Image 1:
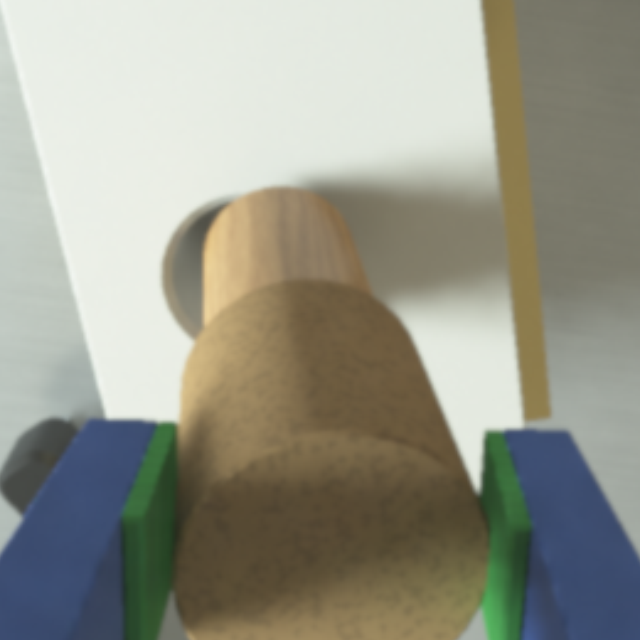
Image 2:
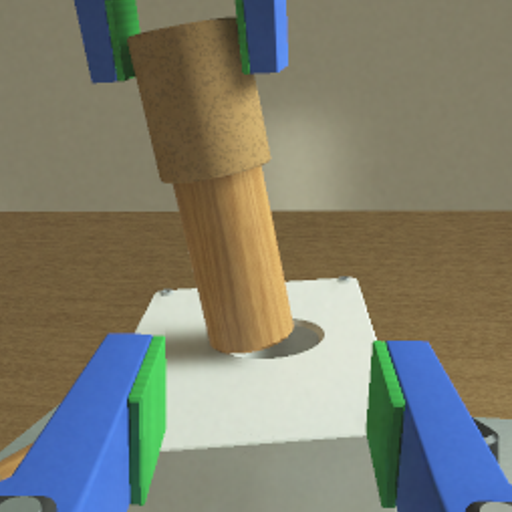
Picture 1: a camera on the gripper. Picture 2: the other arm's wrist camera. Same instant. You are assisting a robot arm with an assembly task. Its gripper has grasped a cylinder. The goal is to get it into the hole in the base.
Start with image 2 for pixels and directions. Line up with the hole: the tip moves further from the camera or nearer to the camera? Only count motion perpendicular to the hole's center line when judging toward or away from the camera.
further

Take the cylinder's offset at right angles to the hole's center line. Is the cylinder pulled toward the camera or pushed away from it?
pulled

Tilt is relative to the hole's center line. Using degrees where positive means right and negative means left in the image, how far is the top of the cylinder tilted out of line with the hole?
-7°

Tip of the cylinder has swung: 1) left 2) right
2

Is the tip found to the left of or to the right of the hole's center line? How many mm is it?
left, 6.4 mm

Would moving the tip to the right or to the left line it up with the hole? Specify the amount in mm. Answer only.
right, 6.4 mm

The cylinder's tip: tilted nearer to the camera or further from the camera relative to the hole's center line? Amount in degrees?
nearer, 1°

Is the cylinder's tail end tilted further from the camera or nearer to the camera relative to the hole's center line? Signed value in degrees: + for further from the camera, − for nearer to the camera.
1
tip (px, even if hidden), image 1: (279, 254)
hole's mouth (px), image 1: (253, 280)
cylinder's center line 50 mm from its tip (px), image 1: (300, 372)
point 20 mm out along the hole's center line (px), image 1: (244, 322)
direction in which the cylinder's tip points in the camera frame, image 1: [-0.16, -0.36, 0.92]
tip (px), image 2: (252, 337)
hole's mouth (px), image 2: (272, 337)
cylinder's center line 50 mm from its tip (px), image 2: (220, 188)
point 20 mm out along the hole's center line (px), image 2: (267, 280)
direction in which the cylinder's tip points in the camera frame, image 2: [0.18, 0.95, 0.24]
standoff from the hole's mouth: 2.5 mm
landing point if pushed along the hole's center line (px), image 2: (253, 344)
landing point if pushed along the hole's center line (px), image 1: (280, 250)

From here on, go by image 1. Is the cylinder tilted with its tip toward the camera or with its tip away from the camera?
It's tilted 2° with its tip away from the camera.

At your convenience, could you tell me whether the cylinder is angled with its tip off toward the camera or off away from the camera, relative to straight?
Away

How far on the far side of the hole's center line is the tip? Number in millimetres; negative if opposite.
-7.0
